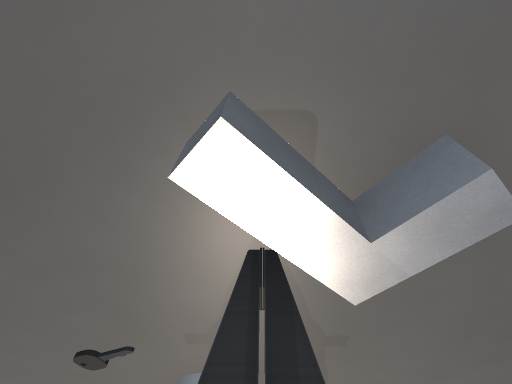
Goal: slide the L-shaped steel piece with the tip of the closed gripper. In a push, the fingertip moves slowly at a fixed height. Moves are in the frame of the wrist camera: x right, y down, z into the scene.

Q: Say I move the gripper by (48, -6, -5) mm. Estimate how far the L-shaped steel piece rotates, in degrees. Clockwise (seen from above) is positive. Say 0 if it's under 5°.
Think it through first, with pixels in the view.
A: The push goes from (262, 258) to (372, 247).
In the view, it goes mostly right.
The center of mass is at (338, 209). Projected to the push's height, it's at (335, 202).
The push's line passes below the center of mass.
Pushing right, below the center of mass, turns it counterclockwise.
Answer: -25
